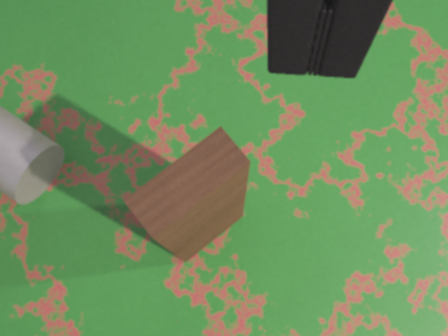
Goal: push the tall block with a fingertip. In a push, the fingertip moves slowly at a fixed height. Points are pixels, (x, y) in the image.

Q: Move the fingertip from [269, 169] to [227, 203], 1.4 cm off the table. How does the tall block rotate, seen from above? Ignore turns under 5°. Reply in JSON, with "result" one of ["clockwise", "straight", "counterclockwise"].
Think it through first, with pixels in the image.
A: In the image, it goes mostly left.
The center of mass is at [198, 210]. Projected to the push's height, it's at [204, 225].
The push's line passes through the center of mass.
Pushing left, through the center of mass, slides it with almost no turn.
Answer: {"result": "straight"}
